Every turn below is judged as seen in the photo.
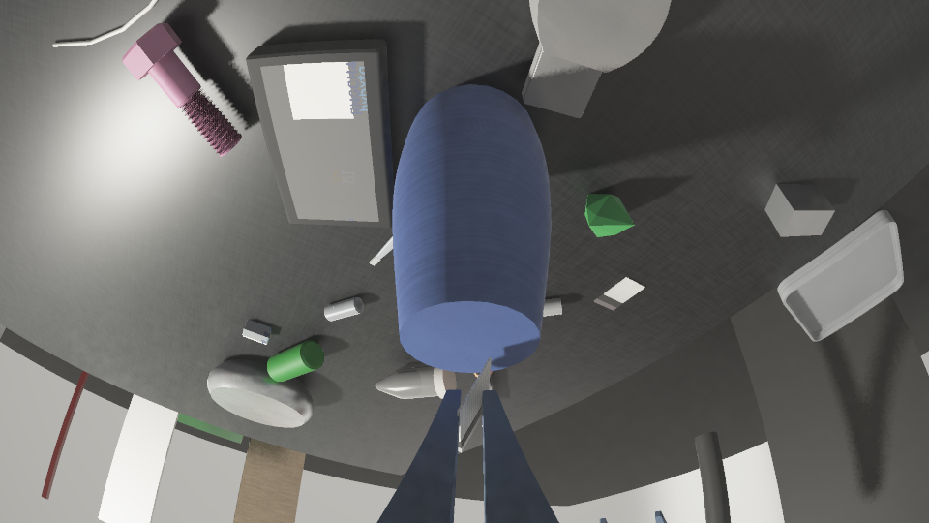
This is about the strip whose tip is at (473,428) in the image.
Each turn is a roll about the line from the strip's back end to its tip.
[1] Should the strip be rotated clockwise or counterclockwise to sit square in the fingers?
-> Counterclockwise
